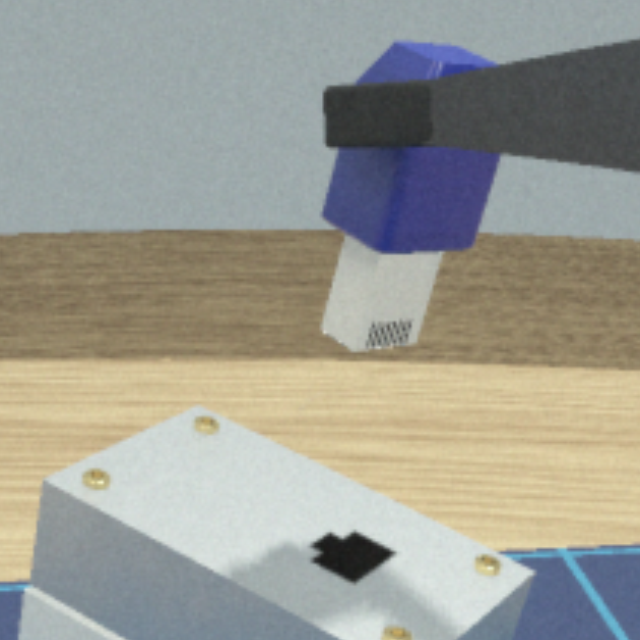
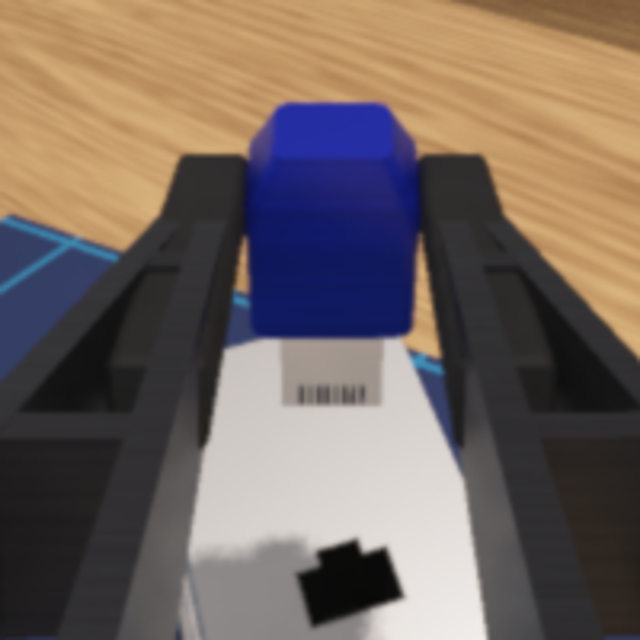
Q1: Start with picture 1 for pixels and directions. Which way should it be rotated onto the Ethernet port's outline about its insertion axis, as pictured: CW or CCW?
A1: CCW

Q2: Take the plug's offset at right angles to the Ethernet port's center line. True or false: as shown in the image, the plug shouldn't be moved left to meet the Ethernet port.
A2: True

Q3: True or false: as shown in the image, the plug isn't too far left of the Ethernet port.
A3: False

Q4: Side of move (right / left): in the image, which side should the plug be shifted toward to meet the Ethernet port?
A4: Right

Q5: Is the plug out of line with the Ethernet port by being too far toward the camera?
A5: No

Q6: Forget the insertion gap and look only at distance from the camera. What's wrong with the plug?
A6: Too far from the camera.
